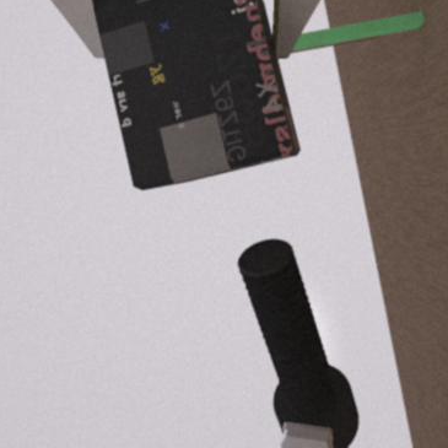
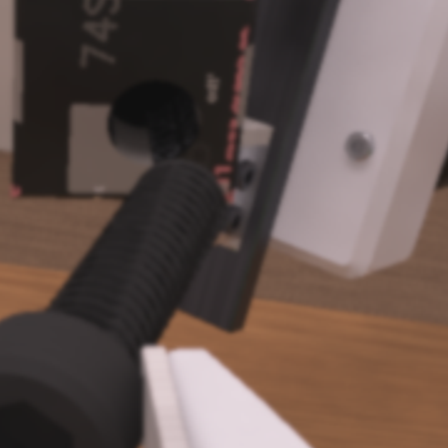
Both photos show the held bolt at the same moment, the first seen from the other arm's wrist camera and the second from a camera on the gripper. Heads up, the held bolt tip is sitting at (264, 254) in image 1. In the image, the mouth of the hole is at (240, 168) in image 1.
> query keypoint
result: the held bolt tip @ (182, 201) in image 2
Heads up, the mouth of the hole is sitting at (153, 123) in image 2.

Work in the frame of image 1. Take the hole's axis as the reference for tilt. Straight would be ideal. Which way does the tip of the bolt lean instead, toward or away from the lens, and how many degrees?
Toward the lens, 22°
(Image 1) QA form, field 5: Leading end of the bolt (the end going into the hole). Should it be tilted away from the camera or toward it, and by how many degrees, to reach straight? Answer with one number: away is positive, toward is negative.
22°
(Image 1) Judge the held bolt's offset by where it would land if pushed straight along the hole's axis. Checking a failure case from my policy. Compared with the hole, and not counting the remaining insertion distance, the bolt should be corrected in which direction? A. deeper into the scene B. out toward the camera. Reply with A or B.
A
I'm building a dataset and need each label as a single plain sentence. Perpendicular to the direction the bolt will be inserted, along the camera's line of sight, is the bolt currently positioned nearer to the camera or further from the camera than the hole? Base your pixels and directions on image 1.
It is positioned nearer to the camera.
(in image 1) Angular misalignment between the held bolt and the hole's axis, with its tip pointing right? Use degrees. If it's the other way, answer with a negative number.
-4
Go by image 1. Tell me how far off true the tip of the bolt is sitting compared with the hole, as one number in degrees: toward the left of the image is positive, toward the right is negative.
4°
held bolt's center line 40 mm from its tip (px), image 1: (311, 396)
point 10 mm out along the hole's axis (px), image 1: (251, 215)
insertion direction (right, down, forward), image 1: [-0.23, -0.97, 0.05]
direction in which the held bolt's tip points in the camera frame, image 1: [-0.29, -0.90, -0.32]
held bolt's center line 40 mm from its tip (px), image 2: (60, 392)
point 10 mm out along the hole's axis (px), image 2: (159, 160)
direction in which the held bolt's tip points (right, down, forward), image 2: [0.36, -0.55, 0.76]
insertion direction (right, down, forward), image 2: [-0.02, -0.59, 0.80]
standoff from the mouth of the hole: 18.0 mm
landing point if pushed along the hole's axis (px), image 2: (169, 131)
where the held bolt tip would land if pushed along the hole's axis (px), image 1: (243, 167)
